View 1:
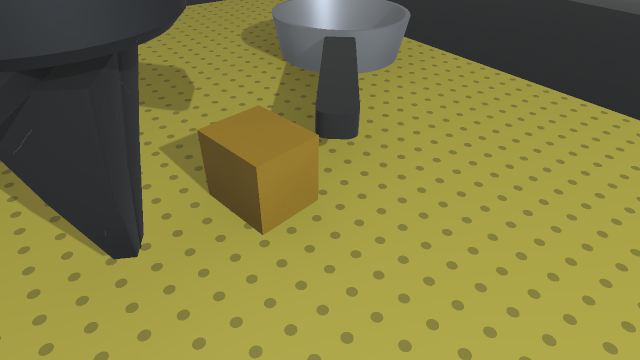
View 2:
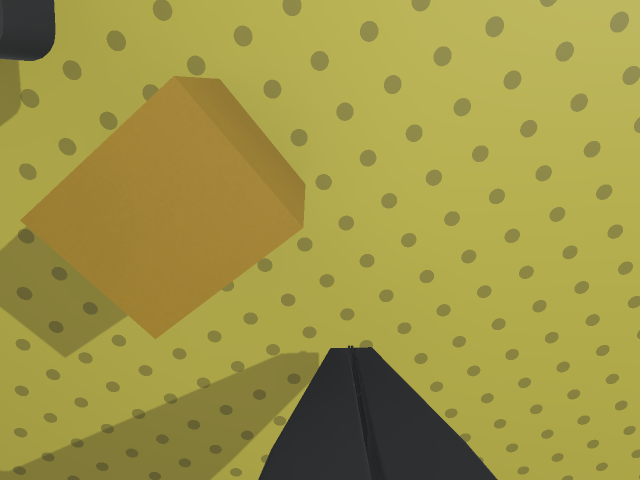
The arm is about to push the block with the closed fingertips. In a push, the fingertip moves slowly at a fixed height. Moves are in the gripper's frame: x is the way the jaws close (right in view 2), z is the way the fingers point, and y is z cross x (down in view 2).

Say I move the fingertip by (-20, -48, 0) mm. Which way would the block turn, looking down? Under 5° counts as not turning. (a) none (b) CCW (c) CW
b

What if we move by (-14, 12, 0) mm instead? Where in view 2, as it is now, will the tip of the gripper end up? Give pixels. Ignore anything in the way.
(301, 391)

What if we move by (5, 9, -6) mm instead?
(370, 398)

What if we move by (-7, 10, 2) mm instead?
(326, 380)

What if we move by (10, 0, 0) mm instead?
(385, 356)

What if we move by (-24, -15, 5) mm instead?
(265, 305)

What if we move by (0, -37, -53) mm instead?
(396, 387)
